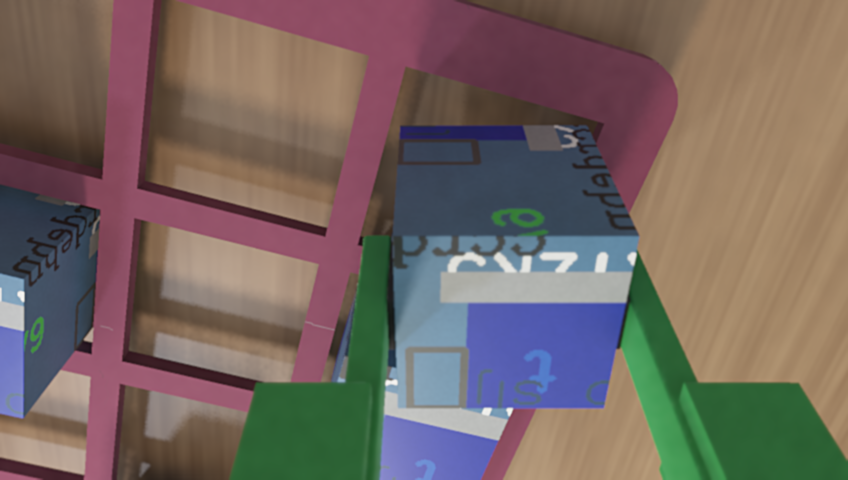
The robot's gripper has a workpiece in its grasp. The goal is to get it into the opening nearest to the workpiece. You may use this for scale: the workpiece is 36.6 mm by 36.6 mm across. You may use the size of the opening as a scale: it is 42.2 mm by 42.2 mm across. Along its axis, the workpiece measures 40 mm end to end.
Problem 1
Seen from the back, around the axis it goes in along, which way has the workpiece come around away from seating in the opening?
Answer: Counterclockwise
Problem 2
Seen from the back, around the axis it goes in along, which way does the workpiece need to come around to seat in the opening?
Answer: Clockwise
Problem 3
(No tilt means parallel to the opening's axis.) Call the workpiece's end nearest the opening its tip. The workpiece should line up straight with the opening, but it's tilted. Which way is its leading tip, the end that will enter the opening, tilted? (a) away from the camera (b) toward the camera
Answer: b
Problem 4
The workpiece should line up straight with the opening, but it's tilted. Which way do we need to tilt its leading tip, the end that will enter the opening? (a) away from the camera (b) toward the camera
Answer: a
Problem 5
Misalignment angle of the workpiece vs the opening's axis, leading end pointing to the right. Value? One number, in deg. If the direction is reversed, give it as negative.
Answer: -0.7
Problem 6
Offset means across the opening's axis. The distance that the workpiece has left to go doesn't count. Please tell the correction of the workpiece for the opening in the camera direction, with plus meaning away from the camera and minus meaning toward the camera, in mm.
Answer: -2.4 mm
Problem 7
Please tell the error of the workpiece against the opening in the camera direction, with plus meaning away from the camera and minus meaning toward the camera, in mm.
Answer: +2.4 mm
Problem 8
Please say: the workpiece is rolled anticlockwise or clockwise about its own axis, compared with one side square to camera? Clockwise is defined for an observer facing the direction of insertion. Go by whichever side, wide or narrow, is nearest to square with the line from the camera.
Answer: clockwise
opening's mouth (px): [474, 187]
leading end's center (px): [488, 205]
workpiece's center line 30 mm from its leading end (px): [502, 293]
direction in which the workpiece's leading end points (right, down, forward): [0.00, -0.55, 0.83]
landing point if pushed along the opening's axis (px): [487, 196]
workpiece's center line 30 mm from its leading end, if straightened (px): [498, 280]
